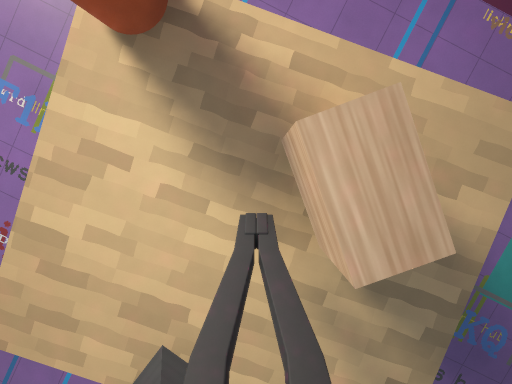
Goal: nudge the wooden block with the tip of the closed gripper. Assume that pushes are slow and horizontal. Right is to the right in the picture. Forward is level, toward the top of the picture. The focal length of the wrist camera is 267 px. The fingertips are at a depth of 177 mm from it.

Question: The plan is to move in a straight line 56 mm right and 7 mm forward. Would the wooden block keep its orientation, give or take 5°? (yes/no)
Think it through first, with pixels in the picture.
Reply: The push goes from (256, 221) to (341, 211).
In the picture, it goes mostly right.
The center of mass is at (350, 184).
The push's line passes below the center of mass.
Pushing right, below the center of mass, turns it counterclockwise.
Answer: no

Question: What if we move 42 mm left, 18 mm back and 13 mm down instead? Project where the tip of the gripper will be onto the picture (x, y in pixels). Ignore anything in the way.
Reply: (197, 242)

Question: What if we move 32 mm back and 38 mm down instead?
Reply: (256, 251)
